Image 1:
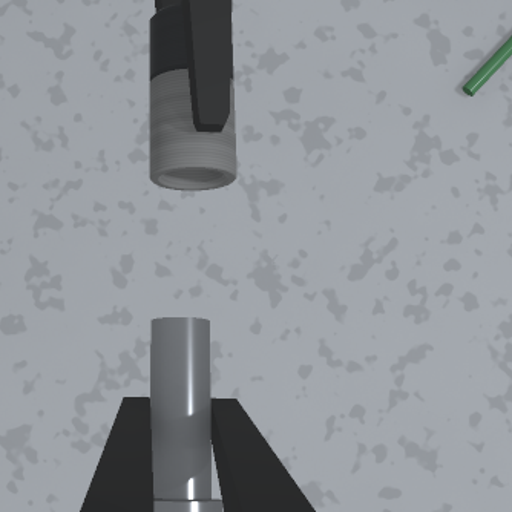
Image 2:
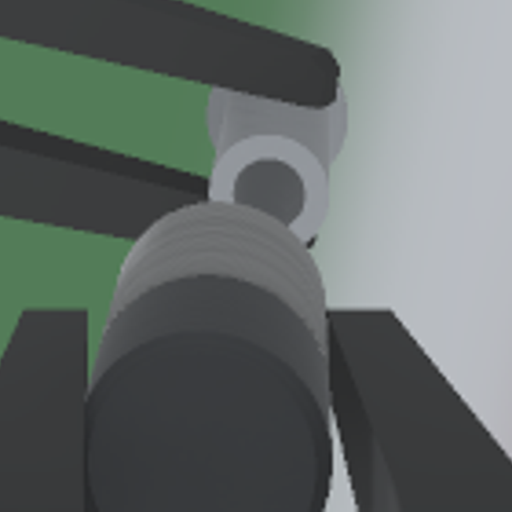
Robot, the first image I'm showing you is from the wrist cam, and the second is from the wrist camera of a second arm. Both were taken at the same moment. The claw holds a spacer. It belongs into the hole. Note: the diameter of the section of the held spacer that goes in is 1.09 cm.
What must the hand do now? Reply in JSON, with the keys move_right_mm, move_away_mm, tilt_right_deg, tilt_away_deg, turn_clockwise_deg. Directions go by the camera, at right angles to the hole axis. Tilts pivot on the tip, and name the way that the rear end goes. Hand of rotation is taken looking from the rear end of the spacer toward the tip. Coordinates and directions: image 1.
{"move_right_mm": 2.9, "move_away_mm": -3.0, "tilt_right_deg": 1, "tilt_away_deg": -1, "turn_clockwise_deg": 0}
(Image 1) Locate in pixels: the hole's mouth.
(193, 179)
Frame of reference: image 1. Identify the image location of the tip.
(180, 320)
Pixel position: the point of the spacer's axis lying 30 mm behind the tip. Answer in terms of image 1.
(180, 493)
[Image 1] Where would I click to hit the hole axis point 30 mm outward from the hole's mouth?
(196, 338)
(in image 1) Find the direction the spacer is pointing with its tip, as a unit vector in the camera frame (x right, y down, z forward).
[0.01, -0.95, 0.31]
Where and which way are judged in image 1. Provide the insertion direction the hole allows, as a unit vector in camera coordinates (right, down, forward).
[0.00, -0.95, 0.32]
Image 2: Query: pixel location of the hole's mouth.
(220, 306)
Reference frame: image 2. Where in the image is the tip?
(269, 194)
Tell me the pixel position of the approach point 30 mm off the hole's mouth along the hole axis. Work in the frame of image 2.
(232, 208)
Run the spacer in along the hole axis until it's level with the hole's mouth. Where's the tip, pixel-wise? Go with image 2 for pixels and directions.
(264, 278)
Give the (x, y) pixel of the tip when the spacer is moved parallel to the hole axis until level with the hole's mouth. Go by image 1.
(178, 184)
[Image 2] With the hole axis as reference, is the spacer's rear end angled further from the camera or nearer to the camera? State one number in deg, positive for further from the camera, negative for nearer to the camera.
-1
